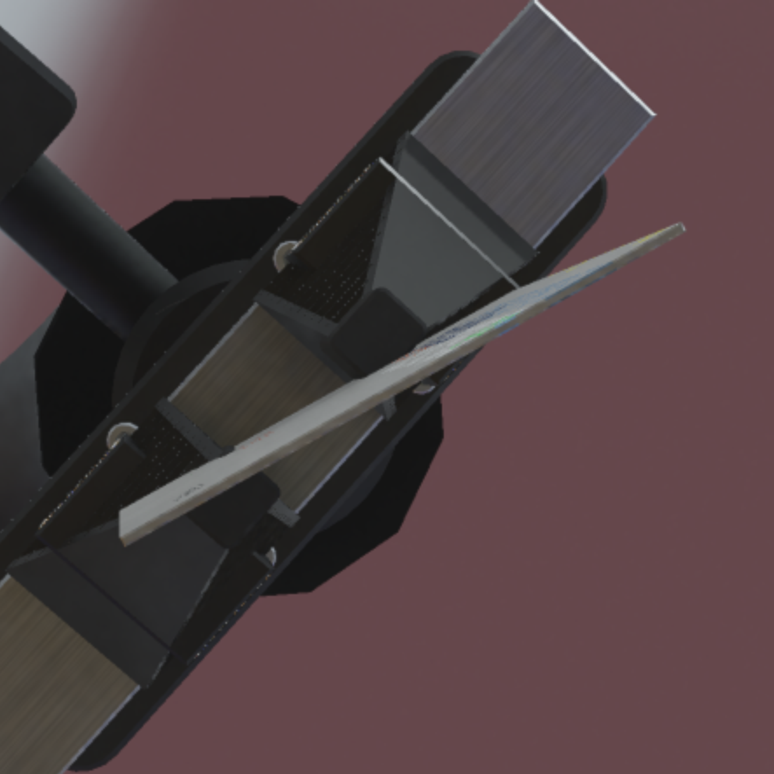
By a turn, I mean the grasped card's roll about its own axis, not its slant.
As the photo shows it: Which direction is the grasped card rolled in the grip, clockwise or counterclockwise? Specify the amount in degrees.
19 degrees clockwise
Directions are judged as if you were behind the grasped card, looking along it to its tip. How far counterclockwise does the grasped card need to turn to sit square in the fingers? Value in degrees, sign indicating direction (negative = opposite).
-19
